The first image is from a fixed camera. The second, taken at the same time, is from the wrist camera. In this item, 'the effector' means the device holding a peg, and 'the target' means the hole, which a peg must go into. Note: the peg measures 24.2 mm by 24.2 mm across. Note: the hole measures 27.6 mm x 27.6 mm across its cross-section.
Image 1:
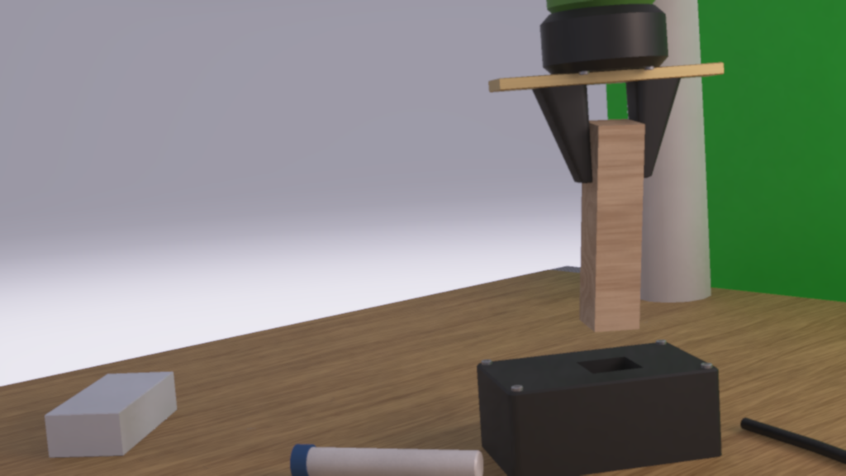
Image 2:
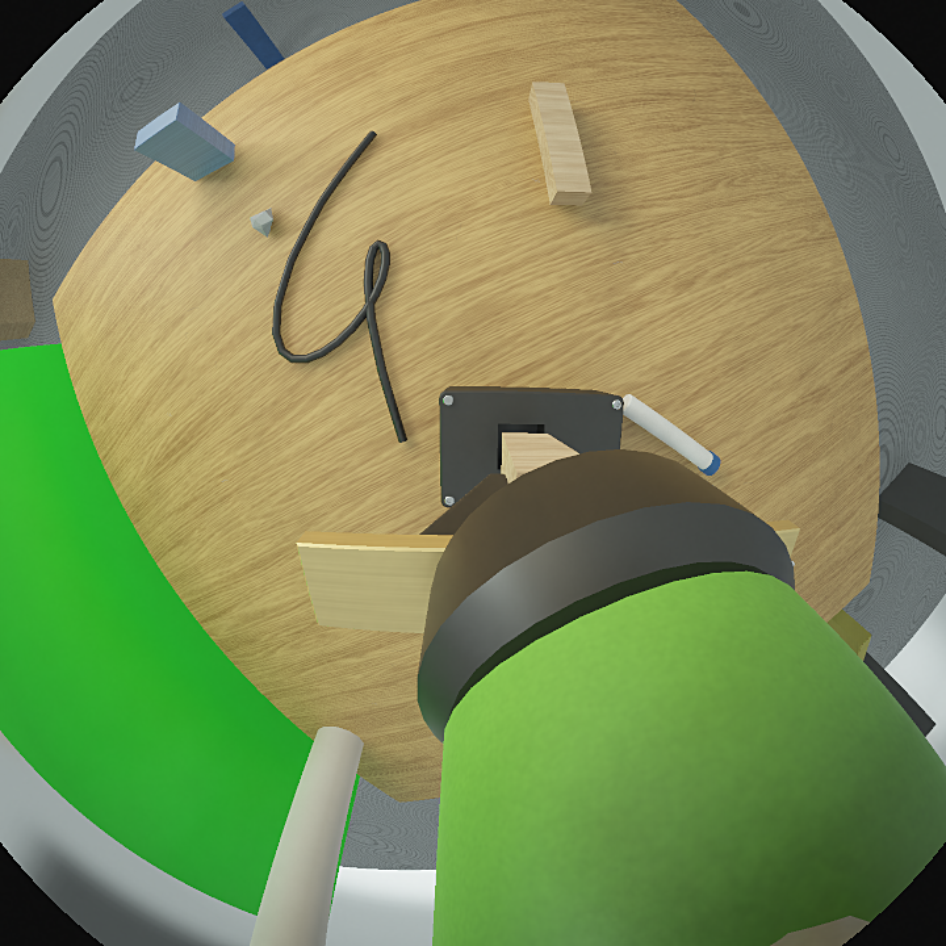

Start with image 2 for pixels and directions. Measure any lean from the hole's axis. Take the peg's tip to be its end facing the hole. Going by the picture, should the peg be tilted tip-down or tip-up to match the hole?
tip-up

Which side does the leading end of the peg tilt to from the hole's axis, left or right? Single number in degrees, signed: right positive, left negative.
2.4

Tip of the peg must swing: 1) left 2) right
1

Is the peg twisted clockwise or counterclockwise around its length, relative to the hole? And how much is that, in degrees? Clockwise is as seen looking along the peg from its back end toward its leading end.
counterclockwise, 0.3°

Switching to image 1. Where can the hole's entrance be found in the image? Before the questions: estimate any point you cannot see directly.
(609, 364)

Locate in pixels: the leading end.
(608, 324)

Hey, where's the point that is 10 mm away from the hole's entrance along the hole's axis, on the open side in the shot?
(608, 346)

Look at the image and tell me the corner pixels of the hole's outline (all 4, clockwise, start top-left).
(575, 362), (624, 356), (643, 367), (592, 373)

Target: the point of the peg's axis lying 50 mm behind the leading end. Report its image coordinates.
(610, 230)

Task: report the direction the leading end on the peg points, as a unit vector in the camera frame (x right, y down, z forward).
[0.01, 0.98, 0.20]

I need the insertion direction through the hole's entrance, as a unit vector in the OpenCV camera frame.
[0.07, 0.99, 0.13]

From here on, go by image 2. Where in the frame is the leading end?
(524, 455)

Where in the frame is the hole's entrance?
(520, 447)

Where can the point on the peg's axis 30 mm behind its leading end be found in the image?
(530, 465)

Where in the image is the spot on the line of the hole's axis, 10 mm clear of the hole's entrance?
(523, 451)

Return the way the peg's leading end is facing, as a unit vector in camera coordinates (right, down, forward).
[0.04, -0.20, 0.98]

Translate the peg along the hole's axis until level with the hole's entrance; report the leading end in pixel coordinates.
(519, 446)

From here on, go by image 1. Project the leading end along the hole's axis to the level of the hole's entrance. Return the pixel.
(611, 364)

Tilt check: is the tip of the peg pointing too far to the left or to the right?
left

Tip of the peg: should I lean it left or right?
Right.
